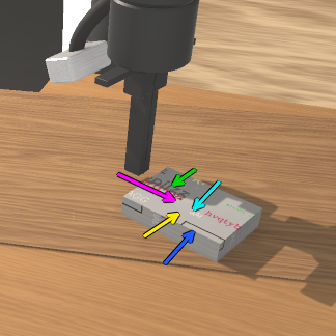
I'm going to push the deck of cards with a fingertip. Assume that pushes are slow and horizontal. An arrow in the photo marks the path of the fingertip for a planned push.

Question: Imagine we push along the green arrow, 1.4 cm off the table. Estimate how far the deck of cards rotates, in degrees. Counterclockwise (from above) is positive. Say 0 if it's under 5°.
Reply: 15
